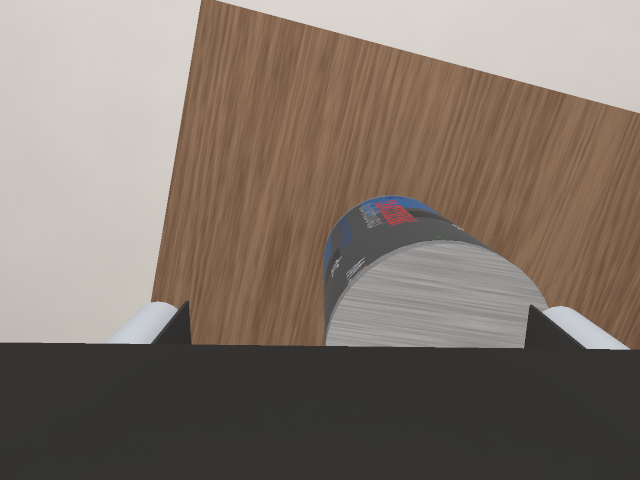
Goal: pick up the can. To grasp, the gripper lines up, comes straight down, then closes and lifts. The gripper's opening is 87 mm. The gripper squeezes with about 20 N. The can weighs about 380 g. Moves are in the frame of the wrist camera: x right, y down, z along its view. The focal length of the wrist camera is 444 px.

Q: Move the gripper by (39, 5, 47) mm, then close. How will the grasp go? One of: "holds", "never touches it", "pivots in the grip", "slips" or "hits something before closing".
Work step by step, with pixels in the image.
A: Open fingertips: (335, 317) and (573, 320)
Their height above the table: 90 mm
Way in: a finger hits the can at (326, 338).
Answer: hits something before closing

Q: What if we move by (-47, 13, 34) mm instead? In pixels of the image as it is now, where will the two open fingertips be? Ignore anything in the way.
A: (82, 349) and (339, 352)

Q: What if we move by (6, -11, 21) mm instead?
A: (230, 283) and (514, 286)

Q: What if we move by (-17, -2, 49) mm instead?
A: (183, 298) and (418, 301)

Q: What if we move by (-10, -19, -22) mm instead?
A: (113, 261) and (527, 266)

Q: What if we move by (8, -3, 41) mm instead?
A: (246, 299) and (493, 302)

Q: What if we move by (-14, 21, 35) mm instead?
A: (180, 370) and (436, 373)

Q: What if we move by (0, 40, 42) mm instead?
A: (225, 419) and (470, 422)
